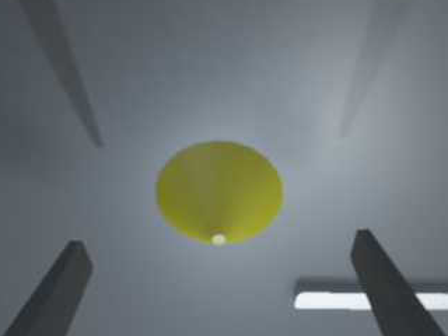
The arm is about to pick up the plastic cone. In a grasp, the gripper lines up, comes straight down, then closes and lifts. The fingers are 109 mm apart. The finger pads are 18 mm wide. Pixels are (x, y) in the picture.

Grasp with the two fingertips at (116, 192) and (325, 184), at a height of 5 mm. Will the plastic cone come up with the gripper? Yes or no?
No
